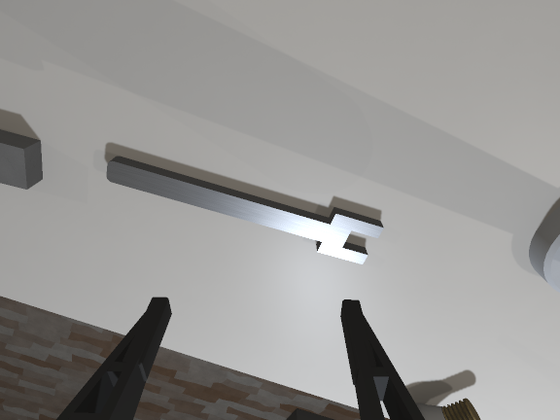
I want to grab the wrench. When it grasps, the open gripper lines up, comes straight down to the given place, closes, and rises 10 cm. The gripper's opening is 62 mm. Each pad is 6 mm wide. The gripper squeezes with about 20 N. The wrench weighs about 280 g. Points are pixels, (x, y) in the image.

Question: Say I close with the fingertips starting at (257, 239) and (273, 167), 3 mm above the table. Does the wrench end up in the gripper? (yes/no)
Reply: yes
